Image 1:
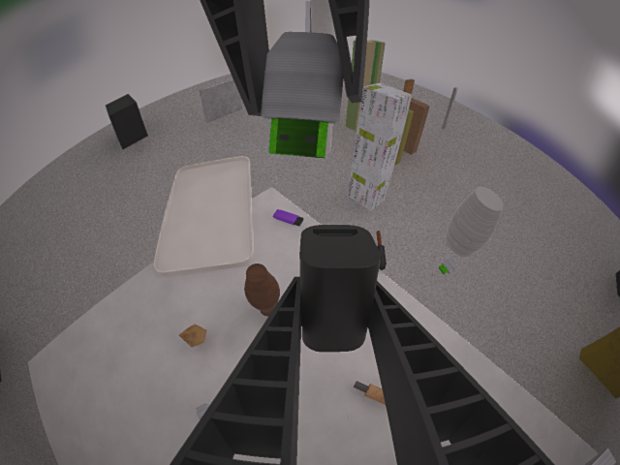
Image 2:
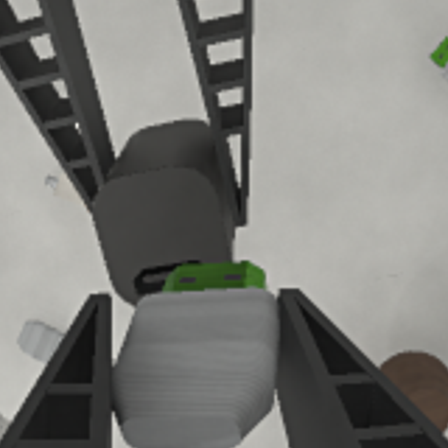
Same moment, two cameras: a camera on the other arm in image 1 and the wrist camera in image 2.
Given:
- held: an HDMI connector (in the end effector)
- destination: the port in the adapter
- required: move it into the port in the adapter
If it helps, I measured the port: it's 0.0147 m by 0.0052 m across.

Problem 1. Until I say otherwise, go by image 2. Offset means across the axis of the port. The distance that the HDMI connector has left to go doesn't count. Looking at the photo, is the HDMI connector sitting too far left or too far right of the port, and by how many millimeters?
Too far right, 7 mm

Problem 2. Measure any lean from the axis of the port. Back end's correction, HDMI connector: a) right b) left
a

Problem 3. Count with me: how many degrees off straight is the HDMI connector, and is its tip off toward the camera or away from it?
7 degrees, toward the camera.

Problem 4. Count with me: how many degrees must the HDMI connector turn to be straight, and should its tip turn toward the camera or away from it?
7 degrees, away from the camera.

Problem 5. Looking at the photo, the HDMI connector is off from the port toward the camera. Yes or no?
Yes

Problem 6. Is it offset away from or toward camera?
Toward

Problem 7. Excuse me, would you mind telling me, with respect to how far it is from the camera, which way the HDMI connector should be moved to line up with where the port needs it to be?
Farther from the camera

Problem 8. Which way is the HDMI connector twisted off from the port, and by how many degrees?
Clockwise, 4°
